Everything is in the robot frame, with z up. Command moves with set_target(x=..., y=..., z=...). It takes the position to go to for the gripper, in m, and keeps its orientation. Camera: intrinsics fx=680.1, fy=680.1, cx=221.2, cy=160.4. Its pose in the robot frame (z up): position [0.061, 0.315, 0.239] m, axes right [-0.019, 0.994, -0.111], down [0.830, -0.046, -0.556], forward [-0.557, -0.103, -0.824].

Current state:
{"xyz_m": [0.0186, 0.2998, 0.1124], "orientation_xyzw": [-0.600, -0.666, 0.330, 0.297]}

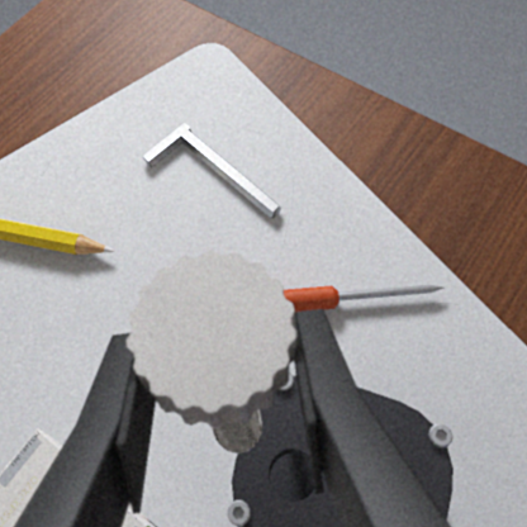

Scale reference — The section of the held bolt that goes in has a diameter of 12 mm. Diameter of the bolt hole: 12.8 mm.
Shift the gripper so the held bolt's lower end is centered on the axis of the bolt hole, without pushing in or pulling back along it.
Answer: set_target(x=0.0255, y=0.3125, z=0.1124)
